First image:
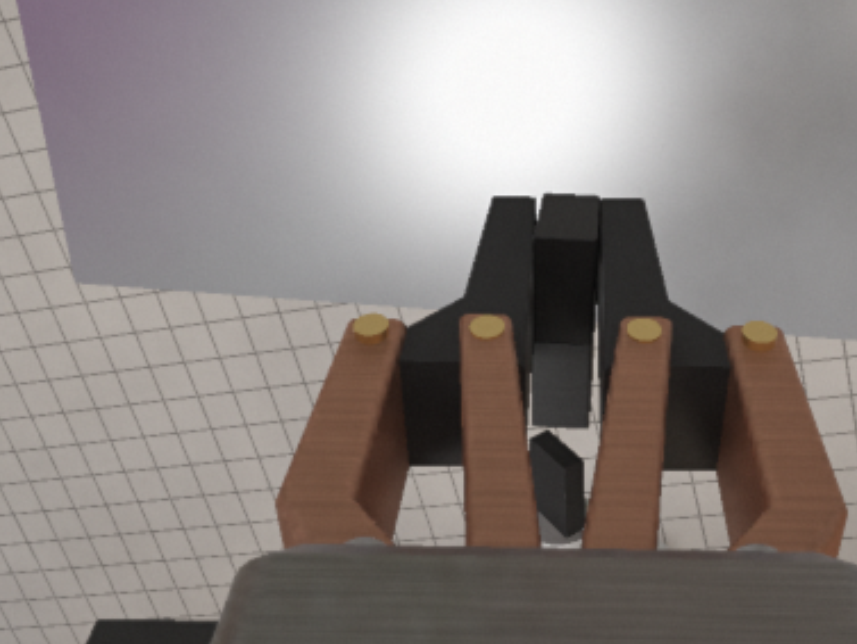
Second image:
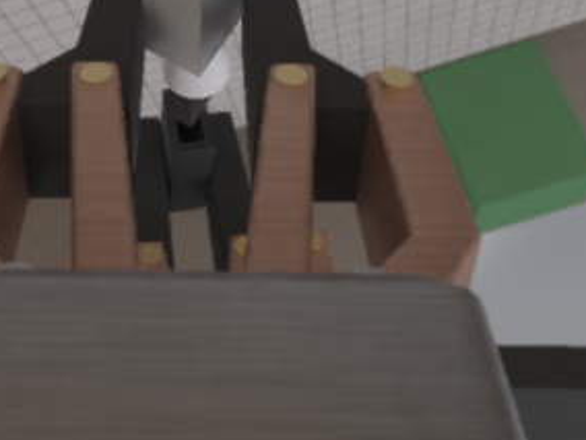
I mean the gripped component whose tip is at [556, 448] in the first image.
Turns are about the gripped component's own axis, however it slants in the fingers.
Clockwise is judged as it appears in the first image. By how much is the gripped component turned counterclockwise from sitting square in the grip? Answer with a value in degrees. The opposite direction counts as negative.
31
